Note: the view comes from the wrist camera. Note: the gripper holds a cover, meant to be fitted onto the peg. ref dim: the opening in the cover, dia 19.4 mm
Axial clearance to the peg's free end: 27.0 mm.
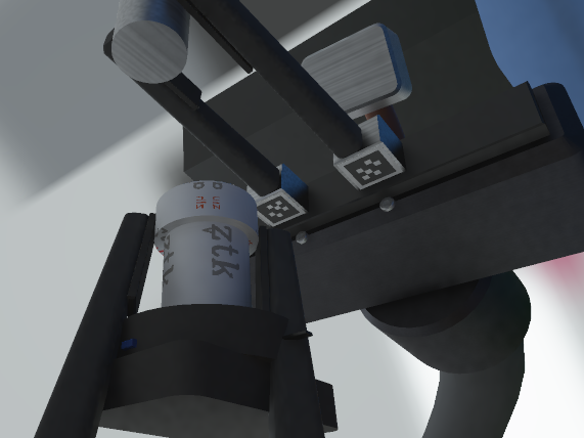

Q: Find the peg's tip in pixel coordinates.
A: (149, 54)
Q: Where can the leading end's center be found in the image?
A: (206, 210)
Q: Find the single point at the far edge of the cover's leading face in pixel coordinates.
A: (201, 235)
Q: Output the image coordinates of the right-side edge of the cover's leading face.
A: (255, 212)
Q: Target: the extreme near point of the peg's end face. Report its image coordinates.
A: (149, 20)
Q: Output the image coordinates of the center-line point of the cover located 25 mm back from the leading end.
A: (206, 293)
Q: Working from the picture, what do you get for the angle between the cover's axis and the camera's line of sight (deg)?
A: 57
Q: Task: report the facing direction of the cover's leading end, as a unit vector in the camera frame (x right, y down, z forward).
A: [0.01, -0.87, 0.49]
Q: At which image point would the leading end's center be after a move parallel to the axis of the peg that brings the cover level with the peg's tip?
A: (209, 135)
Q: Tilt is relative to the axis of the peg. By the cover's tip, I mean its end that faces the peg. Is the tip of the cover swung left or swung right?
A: It's swung left.
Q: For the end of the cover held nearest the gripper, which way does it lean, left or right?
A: right
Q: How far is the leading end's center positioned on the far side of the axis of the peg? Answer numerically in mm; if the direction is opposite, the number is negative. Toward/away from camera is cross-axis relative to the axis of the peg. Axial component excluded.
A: 28.1
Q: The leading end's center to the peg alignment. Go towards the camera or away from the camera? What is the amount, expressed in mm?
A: 28.1 mm towards
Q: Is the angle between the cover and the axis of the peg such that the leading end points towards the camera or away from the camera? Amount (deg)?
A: 0°
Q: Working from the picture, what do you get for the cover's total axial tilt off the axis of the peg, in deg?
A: 2
